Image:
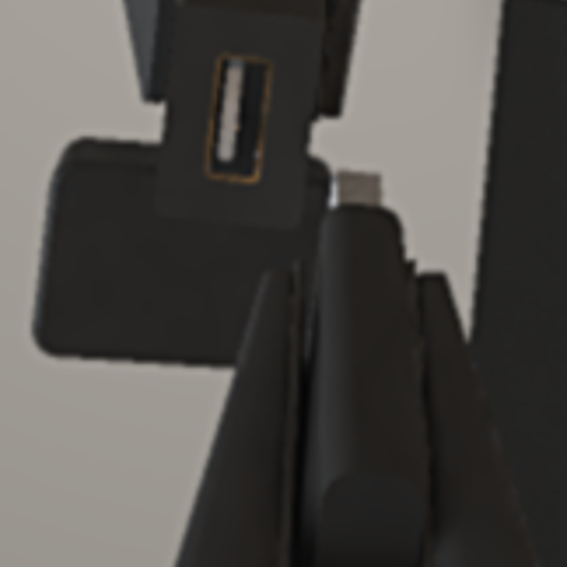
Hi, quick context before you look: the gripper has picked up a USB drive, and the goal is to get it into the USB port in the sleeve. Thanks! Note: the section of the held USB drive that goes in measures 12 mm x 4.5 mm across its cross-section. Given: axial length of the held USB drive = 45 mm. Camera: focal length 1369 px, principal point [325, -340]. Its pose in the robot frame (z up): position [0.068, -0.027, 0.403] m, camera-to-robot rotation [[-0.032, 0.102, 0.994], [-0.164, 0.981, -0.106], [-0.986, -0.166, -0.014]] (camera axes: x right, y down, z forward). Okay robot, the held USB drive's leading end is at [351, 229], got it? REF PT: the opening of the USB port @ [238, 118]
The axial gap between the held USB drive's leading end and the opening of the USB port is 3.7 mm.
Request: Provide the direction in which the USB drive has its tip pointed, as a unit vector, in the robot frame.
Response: [0.98, -0.21, 0.00]
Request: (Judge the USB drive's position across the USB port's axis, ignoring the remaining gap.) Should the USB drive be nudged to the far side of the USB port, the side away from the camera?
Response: No
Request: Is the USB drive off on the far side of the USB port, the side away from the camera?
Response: Yes
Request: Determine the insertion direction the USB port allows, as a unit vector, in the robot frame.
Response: [0.97, -0.24, 0.01]
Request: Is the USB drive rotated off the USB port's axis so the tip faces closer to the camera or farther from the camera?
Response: Farther
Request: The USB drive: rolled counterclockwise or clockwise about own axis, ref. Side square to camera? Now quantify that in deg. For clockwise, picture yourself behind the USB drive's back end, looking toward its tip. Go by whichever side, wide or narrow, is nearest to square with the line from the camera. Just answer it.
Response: Clockwise, 8 degrees
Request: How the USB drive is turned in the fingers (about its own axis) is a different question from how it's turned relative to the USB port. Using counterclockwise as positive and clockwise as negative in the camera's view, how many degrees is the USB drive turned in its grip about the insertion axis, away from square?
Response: -7°
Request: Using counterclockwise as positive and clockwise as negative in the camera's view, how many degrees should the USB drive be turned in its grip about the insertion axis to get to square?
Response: +7°
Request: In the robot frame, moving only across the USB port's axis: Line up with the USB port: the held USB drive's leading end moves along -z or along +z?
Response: +z
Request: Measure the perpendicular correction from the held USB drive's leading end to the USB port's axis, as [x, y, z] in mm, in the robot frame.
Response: [-1.9, -7.3, 12.5]
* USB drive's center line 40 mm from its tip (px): [360, 534]
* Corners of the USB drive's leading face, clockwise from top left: [335, 167], [381, 172], [366, 290], [320, 285]
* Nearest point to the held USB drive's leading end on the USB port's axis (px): [236, 137]
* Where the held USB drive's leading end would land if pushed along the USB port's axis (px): [350, 208]
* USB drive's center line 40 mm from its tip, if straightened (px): [362, 555]
